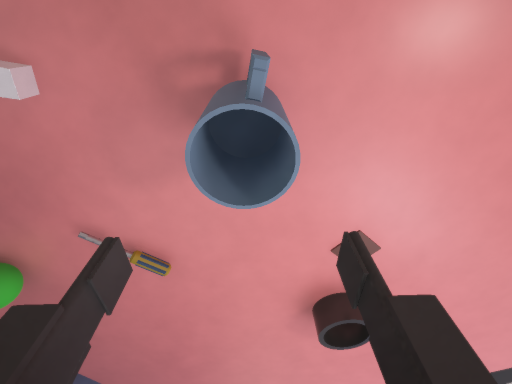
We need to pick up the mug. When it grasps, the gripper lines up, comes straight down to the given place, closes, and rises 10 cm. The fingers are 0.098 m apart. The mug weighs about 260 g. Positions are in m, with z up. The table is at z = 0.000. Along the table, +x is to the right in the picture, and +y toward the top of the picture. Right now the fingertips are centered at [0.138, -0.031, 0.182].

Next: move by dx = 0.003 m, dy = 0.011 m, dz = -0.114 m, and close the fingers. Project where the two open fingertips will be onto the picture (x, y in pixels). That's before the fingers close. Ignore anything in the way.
[185, 141] and [303, 138]

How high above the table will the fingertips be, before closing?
0.068 m

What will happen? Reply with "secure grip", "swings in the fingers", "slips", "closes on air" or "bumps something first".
secure grip

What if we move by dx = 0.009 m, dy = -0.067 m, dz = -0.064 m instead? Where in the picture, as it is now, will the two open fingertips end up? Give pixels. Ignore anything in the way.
[193, 253] and [311, 250]
